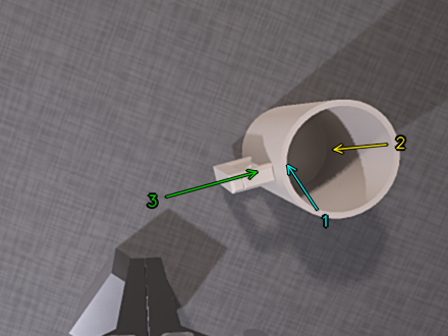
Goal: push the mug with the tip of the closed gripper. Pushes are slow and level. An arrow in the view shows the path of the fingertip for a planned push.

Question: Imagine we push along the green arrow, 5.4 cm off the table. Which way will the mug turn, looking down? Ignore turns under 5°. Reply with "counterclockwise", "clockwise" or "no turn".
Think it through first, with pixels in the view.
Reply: The push goes from (166, 196) to (256, 172).
In the view, it goes mostly right.
The center of mass is at (296, 156). Projected to the push's height, it's at (307, 158).
The push's line passes through the center of mass.
Pushing right, through the center of mass, slides it with almost no turn.
Answer: no turn
